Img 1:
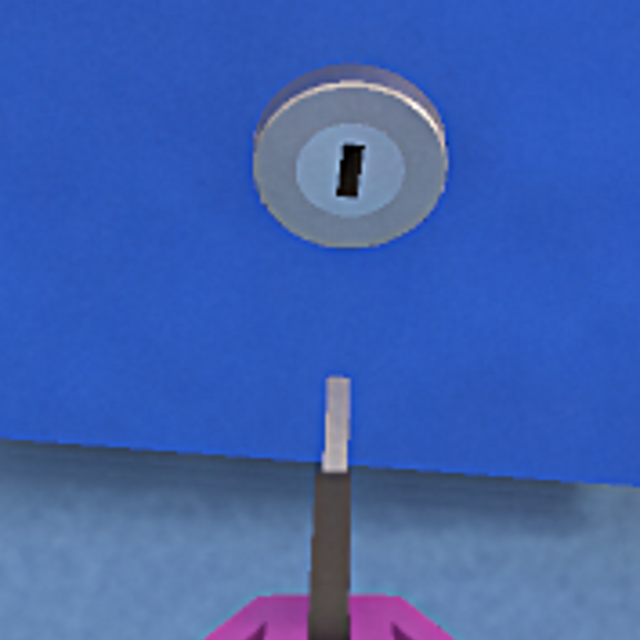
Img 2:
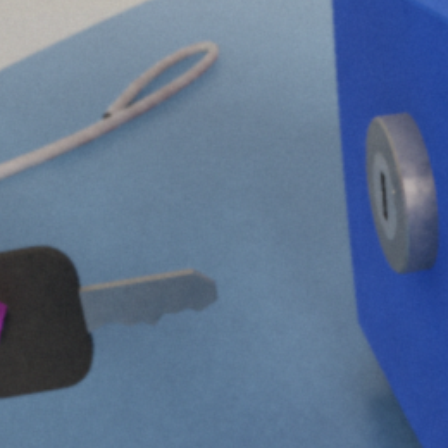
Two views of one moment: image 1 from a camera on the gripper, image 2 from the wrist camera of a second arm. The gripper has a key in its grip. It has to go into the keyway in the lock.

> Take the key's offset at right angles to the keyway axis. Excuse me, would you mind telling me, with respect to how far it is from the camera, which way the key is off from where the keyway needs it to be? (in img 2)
Too far from the camera
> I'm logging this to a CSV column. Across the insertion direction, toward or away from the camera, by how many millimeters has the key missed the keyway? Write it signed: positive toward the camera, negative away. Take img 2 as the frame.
-4.7
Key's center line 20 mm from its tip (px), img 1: (334, 521)
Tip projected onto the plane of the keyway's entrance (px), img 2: (388, 258)
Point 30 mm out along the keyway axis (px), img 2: (186, 230)
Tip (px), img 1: (338, 384)
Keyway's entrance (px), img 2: (384, 196)
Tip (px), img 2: (216, 290)
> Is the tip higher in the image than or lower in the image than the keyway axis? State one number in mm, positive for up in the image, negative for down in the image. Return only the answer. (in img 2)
-9.4
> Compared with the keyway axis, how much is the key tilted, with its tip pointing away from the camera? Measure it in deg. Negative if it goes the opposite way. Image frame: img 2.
-1
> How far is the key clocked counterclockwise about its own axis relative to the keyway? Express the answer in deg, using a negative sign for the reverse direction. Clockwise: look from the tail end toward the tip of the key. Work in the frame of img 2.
6
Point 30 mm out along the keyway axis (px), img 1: (353, 327)
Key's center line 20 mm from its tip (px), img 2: (88, 311)
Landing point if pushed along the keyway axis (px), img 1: (337, 240)
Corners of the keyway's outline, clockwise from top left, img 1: (342, 143), (364, 145), (357, 198), (335, 196)
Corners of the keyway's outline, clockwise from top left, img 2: (380, 169), (385, 175), (388, 222), (383, 216)
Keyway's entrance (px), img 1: (350, 170)
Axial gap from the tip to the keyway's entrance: 27.1 mm
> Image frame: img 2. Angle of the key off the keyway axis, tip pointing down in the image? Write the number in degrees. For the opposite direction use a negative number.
1
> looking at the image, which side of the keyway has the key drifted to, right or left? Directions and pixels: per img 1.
left
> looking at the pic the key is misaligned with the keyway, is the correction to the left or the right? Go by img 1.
to the right
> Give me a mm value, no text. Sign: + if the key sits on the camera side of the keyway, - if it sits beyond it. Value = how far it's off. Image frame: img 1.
-10.3
